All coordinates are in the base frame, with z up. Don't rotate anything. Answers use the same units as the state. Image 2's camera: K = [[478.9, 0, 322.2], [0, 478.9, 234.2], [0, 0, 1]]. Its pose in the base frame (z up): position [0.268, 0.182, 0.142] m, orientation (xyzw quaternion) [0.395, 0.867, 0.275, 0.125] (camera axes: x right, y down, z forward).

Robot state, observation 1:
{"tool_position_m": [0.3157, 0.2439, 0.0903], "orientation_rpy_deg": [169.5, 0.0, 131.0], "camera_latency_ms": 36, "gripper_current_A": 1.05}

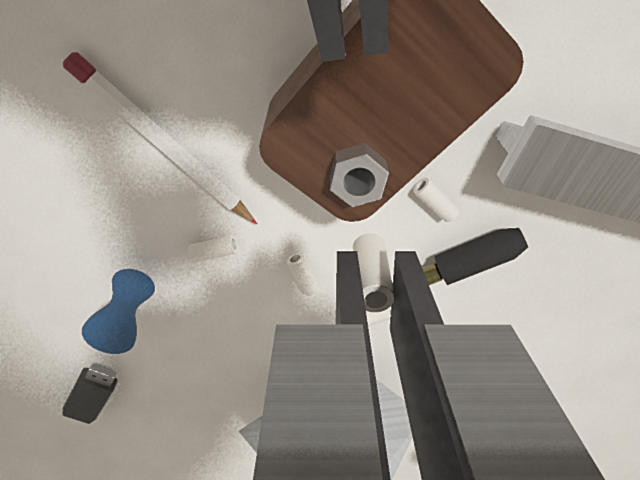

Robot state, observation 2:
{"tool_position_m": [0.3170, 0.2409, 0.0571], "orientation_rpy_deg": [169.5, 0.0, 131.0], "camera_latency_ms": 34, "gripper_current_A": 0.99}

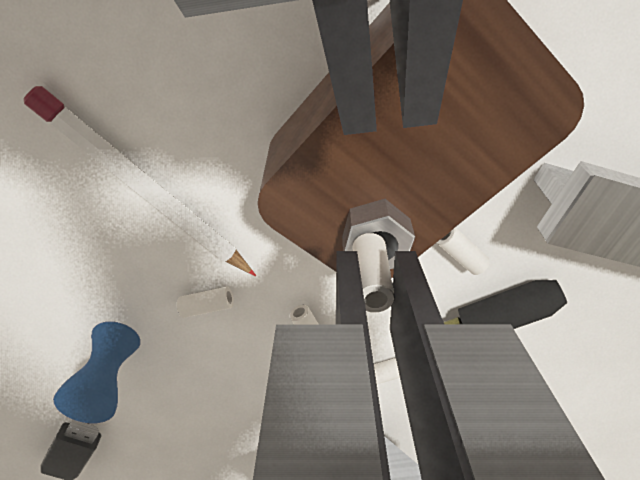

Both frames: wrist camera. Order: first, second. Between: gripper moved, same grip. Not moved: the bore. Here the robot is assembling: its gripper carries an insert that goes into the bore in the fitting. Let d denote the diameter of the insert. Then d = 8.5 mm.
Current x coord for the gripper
0.3170
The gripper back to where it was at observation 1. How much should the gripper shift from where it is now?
[-0.0013, 0.0030, 0.0332]
